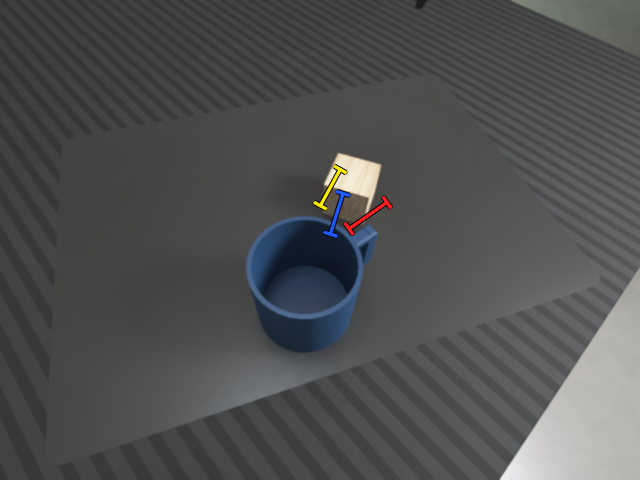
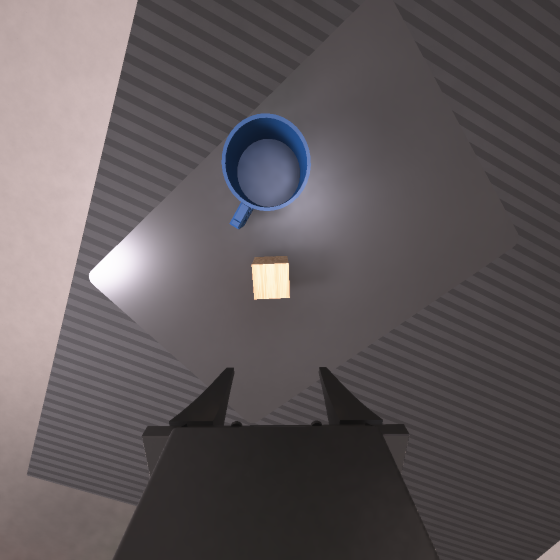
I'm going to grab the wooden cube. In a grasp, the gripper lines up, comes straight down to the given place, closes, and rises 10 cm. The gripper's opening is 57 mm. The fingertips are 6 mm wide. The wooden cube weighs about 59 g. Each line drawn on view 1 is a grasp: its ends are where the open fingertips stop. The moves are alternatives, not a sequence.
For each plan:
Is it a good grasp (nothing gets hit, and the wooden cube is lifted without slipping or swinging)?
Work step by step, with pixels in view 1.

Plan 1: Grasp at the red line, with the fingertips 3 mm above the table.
Open fingertips: [349, 228] and [386, 202]
Way in: clear.
The fingers overlap it by 44 mm from their tips.
They meet a corner or a slope.
That's too steep for friction to hold.
Answer: No

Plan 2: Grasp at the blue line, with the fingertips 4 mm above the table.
Open fingertips: [330, 234] and [342, 193]
Way in: a finger hits the wooden cube at [349, 165].
Answer: No
